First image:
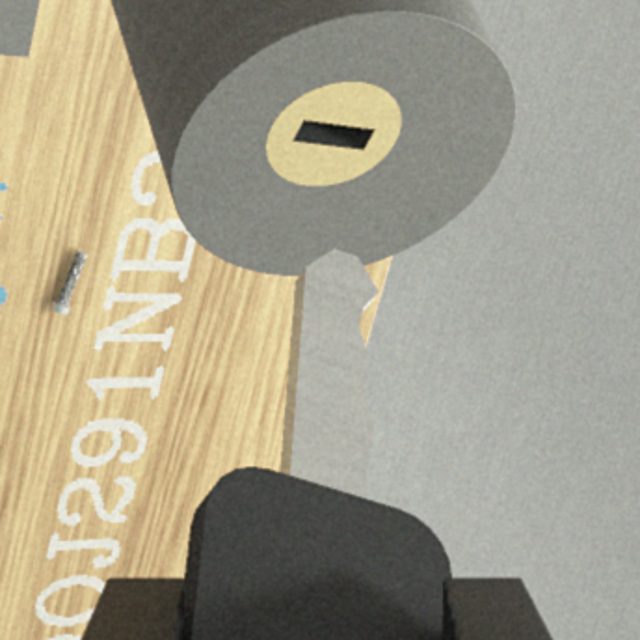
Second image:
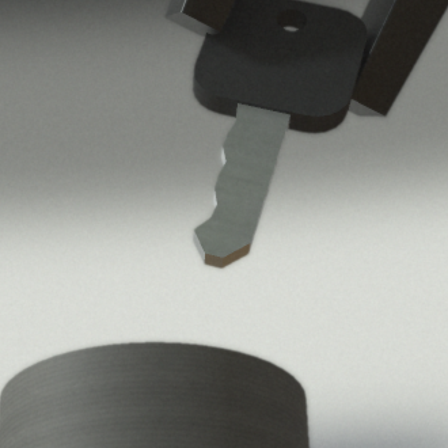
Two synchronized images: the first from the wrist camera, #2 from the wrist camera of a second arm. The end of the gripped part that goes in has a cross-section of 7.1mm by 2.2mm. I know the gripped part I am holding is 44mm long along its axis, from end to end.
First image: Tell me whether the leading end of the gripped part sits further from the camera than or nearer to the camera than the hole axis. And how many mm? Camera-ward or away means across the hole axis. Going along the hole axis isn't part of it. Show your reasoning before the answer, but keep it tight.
The first image: leading end at (340, 259), hole at (334, 134)
The second image: leading end at (213, 261), hole at (173, 398)
Let g be the gap along the axis, d the offset away from the first image's camera, and s the offset to the right in the first image
s ≈ -3.6 mm
In the first image it looks 10.1 mm out along the axis: 0.73 g + 0.68 d + 0.01 s = 10.1
In the second image it looks 15.7 mm out along the axis: 0.93 g - 0.29 d + 0.25 s = 15.7
Solving: g = 16.9 mm, d = -3.2 mm
Final answer: 3.2 mm nearer

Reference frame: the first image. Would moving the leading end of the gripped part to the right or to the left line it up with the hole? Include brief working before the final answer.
Leading end at (340, 259), hole at (334, 134)
Gap along the axis ≈ 16.9 mm
Pushed straight in, it lands at (288, 126)
Its miss has a component of 39.0 px to the left
Scale that way ≈ 10.81 px/mm
Offset = 39.0 / 10.81 = 3.6 mm
Final answer: right

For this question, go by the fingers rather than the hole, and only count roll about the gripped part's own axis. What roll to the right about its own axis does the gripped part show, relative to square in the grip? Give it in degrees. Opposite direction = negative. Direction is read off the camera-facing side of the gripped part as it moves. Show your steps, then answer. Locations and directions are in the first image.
Across its leading end, its midline runs from (329, 256) to (351, 263)
Square in the fingers, that would run from (328, 259) to (352, 260)
So it's rolled about 24° to the right
Final answer: +24

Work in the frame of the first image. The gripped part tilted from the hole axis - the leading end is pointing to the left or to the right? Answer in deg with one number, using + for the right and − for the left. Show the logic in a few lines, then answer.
Leading end at (340, 259)
30 mm back along its center line: (322, 567)
If it were straight, that would be at (453, 550)
The difference has a component of 127.7 px to the left
At about 13.43 px/mm, that's 127.7 / 13.43 = 9.5 mm
Its back end leans asin(9.5 / 30) = 18° that way, so its leading end points to the right
Final answer: +18

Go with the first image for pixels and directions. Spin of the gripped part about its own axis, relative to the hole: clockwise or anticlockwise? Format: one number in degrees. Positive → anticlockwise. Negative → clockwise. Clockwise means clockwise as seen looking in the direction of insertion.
-1
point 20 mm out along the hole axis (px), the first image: (398, 292)
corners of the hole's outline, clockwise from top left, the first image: (303, 119), (375, 128), (363, 150), (292, 141)
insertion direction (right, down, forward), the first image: [-0.27, -0.69, 0.67]
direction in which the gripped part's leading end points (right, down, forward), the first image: [0.05, -0.73, 0.68]
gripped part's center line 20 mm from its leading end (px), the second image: (254, 137)
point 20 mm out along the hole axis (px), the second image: (171, 238)
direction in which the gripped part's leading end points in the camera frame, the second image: [-0.29, 0.78, -0.55]
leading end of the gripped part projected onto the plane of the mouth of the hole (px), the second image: (217, 397)

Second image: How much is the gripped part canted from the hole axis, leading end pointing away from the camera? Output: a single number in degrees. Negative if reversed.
-10
